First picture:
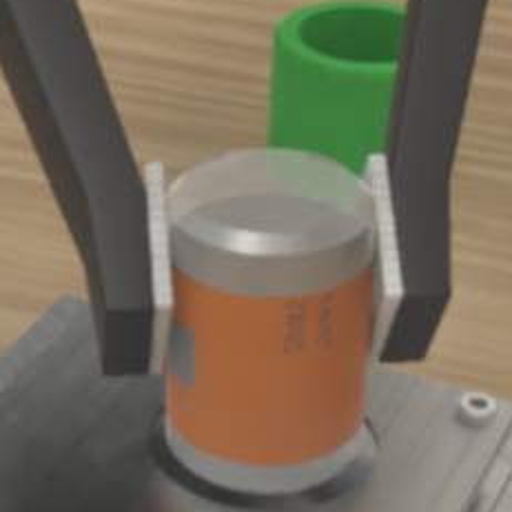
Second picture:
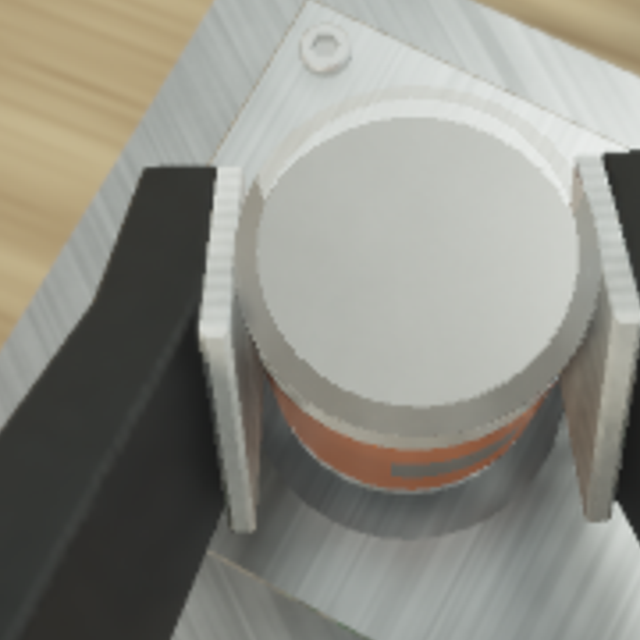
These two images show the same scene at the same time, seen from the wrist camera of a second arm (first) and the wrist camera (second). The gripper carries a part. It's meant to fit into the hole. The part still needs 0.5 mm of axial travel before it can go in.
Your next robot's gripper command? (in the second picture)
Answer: It's lined up and straight, so push it straight in.
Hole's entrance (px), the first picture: (262, 438)
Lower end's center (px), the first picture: (264, 443)
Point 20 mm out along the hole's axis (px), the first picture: (269, 323)
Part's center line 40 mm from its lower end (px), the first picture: (270, 201)
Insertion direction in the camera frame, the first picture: [-0.03, 0.85, 0.53]
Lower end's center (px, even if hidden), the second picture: (406, 364)
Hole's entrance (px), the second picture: (406, 381)
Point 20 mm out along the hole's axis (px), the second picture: (405, 336)
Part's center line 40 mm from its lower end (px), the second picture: (416, 255)
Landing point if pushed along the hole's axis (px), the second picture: (406, 365)
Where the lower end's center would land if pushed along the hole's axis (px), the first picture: (264, 445)
